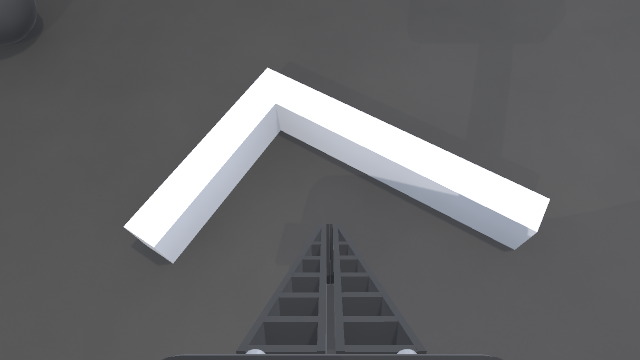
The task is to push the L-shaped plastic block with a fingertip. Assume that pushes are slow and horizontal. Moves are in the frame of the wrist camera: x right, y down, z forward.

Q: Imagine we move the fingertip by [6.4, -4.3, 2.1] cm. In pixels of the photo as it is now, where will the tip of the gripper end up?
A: [463, 132]

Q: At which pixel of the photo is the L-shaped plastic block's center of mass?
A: [319, 159]

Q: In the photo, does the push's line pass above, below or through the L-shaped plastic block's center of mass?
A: Below it

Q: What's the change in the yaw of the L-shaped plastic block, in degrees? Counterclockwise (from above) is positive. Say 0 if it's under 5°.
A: 22

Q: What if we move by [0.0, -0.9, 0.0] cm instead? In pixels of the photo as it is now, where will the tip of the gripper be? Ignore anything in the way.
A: [329, 206]

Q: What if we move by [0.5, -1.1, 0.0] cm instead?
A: [340, 202]

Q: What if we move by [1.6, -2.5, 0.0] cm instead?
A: [367, 169]

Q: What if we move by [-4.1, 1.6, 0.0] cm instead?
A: [232, 264]
